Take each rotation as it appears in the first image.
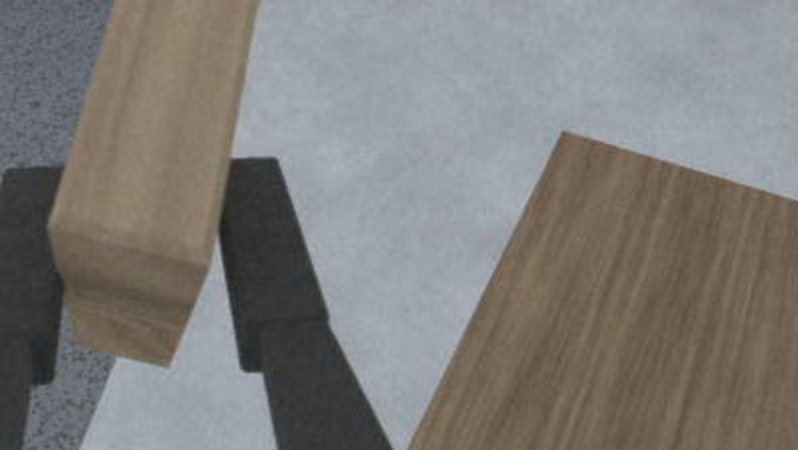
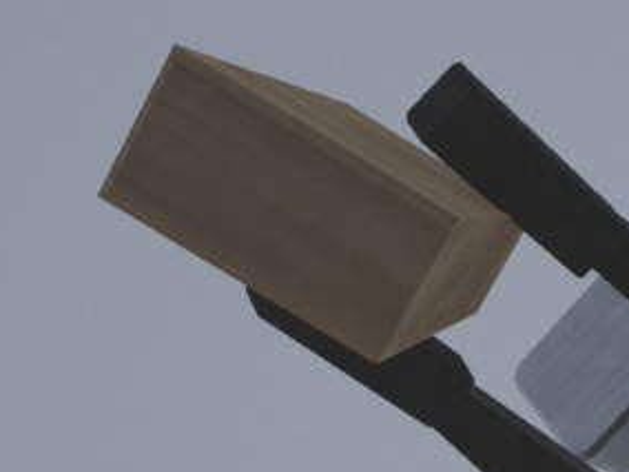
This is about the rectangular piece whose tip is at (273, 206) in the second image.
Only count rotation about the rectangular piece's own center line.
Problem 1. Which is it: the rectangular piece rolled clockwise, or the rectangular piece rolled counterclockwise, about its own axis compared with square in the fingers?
clockwise
